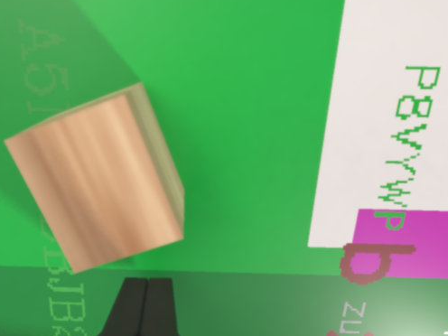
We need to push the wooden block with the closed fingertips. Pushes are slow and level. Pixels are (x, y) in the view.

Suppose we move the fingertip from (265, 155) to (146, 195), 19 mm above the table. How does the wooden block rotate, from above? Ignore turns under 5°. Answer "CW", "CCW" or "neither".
CW
